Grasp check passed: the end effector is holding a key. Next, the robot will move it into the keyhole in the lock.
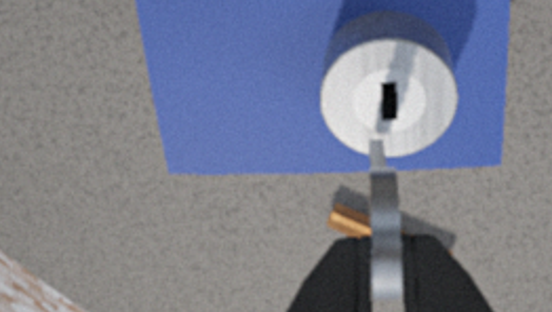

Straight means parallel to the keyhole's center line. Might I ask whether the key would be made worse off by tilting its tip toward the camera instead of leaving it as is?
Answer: No
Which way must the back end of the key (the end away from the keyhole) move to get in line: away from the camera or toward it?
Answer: Away from the camera
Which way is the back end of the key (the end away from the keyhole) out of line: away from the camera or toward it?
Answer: Toward it
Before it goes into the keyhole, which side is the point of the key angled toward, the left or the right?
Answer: It's angled toward the left.
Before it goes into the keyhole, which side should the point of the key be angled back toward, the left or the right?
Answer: It should be angled back toward the right.
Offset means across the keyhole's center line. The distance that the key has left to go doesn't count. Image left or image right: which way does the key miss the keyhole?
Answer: Image left
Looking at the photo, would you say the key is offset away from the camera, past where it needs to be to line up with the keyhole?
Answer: Yes
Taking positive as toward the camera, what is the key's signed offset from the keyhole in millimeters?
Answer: -10.5 mm
